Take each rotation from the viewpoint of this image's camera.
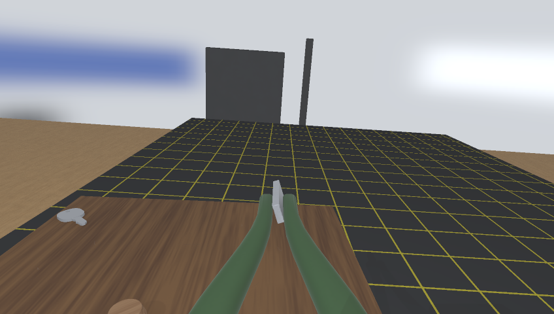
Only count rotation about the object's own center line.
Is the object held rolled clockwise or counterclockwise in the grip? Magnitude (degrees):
Counterclockwise, 16°

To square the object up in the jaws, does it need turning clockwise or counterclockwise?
Clockwise
